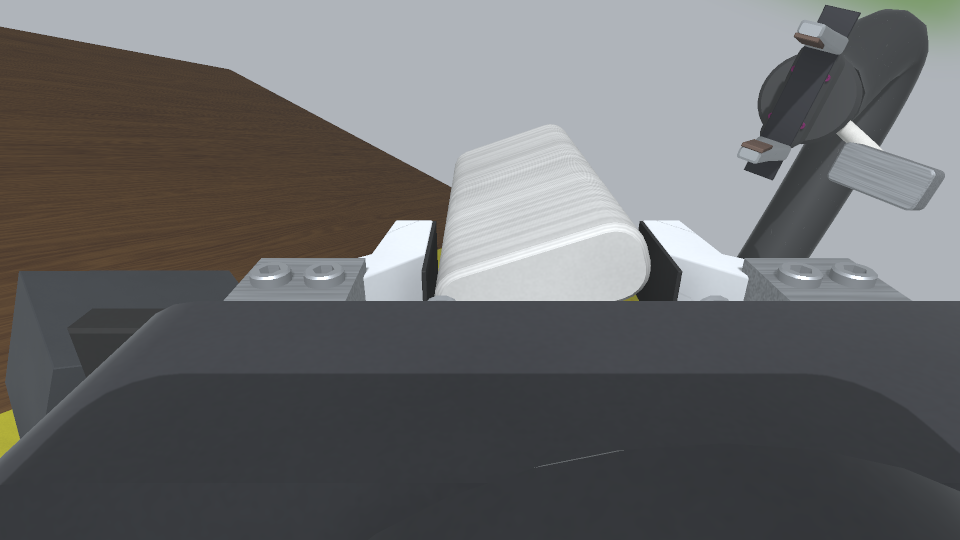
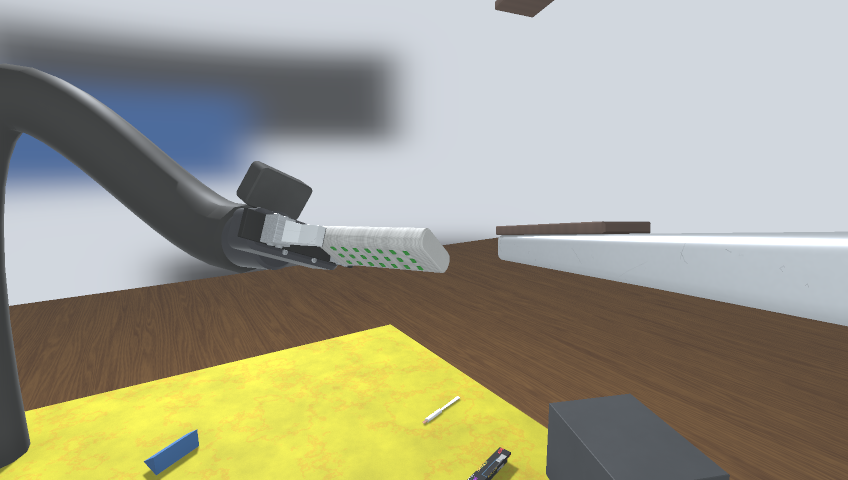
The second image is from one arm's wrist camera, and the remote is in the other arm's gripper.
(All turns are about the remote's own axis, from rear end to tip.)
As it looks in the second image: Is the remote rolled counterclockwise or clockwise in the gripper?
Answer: Clockwise

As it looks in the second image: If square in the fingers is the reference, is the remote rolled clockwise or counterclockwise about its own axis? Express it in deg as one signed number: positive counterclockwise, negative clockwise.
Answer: -19

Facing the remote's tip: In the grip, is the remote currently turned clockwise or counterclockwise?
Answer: Clockwise

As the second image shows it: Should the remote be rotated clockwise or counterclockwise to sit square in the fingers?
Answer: Counterclockwise
